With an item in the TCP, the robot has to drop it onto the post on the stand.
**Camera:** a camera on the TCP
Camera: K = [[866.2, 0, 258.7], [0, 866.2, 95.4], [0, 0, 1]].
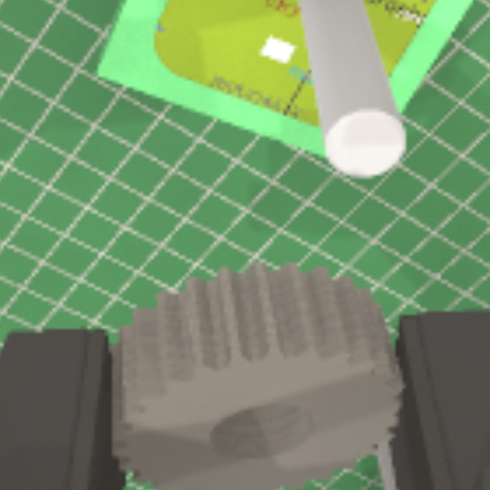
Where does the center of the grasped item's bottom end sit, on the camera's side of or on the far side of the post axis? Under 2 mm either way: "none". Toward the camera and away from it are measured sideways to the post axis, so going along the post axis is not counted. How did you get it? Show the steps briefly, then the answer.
Leading end at (249,347), post at (366,147)
Gap along the axis ≈ 26.4 mm
Pushed straight on, it lands at (244,208)
Its miss has a component of 44.2 px away from the camera
Scale that way ≈ 5.6 px/mm
Offset = 44.2 / 5.6 = 7.9 mm
=> Far side
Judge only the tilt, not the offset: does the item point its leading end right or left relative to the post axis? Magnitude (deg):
5° left
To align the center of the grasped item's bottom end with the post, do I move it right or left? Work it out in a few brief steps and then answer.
Leading end at (249,347), post at (366,147)
Gap along the axis ≈ 26.4 mm
Pushed straight on, it lands at (244,208)
Its miss has a component of 128.8 px left
Scale that way ≈ 7.01 px/mm
Offset = 128.8 / 7.01 = 18.4 mm
=> Right
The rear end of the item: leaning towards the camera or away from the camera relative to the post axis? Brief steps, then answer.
If it were straight, the item would be seen about 48° from end-on
It's seen about 59° from end-on
Its rear end leans 59 - 48 = 11° away from the camera, so its leading end points towards the camera
=> Away
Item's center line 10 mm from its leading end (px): (262,426)
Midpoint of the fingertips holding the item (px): (255,377)
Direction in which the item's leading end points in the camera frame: [-0.15, -0.66, 0.73]
